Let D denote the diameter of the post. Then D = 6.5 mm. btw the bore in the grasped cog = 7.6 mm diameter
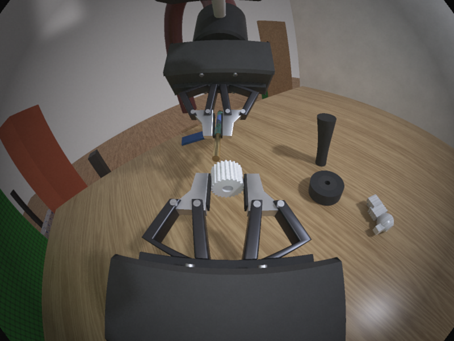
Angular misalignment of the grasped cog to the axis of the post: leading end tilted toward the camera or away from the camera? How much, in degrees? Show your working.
If it were straight, the grasped cog would be seen about 40° from end-on
It's seen about 50° from end-on
Its back end leans 50 - 40 = 10° away from the camera, so its leading end points toward the camera
=> toward, 10 degrees
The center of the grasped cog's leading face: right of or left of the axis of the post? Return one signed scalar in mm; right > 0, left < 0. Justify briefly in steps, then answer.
Leading end at (226, 170), post at (215, 158)
Gap along the axis ≈ 16.7 mm
Pushed straight on, it lands at (226, 157)
Its miss has a component of 10.5 px right
Scale that way ≈ 1.2 px/mm
Offset = 10.5 / 1.2 = 8.8 mm
=> +8.8
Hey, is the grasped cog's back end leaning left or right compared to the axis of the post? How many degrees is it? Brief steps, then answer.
Leading end at (226, 170)
10 mm back along its center line: (227, 181)
If it were straight, that would be at (226, 179)
The difference has a component of 1.0 px right
At about 1.4 px/mm, that's 1.0 / 1.4 = 0.7 mm
Its back end leans asin(0.7 / 10) = 4° that way, so its leading end points left
=> right, 4 degrees
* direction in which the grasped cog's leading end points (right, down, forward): [-0.06, -0.76, 0.65]
